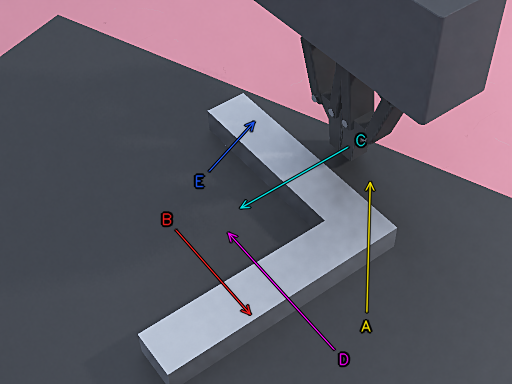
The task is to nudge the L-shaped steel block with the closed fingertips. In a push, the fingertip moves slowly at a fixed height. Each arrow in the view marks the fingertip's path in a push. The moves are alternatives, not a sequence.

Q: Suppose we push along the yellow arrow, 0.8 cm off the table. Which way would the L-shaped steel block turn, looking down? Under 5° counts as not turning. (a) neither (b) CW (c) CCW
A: c

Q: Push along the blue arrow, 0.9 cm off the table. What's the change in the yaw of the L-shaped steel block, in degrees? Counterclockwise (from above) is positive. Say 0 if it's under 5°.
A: -13

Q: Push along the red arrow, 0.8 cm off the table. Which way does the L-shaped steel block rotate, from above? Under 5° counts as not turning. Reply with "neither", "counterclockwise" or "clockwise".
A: counterclockwise

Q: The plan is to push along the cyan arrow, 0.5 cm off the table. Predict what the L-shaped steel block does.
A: It slides, and turns counterclockwise by about 10° (seen from above).
